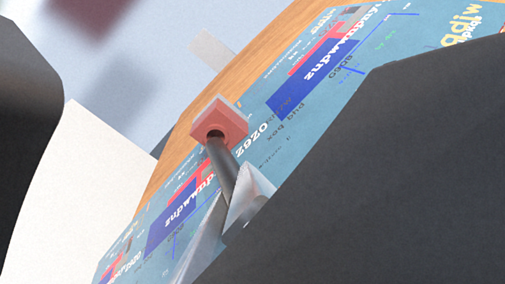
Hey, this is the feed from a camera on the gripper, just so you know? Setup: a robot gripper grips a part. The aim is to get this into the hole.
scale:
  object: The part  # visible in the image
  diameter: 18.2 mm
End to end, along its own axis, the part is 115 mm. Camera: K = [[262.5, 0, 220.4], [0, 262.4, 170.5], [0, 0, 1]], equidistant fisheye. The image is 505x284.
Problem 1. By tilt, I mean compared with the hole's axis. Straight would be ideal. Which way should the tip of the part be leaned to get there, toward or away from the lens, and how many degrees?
Toward the lens, 18°
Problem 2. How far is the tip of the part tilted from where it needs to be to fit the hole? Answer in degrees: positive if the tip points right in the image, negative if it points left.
-10°
